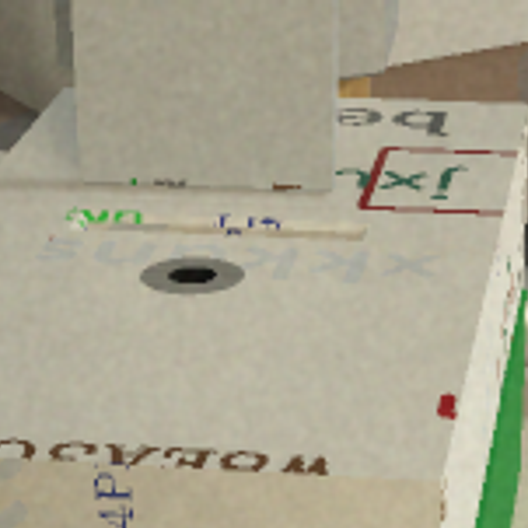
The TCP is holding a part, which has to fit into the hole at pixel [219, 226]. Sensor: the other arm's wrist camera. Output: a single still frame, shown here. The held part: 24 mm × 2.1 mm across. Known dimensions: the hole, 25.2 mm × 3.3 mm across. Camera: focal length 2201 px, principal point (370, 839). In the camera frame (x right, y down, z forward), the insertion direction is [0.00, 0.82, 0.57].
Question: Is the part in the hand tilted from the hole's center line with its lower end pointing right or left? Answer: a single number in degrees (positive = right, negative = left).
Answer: -1.3

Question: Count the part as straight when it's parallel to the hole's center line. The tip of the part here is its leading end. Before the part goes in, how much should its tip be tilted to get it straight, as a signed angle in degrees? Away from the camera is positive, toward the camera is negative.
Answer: +6.1°

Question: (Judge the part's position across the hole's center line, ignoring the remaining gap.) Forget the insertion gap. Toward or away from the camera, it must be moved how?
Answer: Toward the camera

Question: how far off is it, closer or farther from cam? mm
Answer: farther, 10.5 mm

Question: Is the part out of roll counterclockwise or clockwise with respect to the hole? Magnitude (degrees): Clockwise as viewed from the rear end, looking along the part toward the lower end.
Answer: Counterclockwise, 0.2 degrees
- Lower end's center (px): (207, 185)
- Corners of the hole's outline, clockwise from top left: (86, 214), (361, 225), (356, 238), (78, 226)
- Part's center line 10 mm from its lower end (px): (205, 74)

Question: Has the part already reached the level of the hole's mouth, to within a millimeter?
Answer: Yes
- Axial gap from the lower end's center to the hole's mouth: 0.3 mm
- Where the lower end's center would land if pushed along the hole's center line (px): (207, 188)
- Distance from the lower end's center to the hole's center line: 10.5 mm
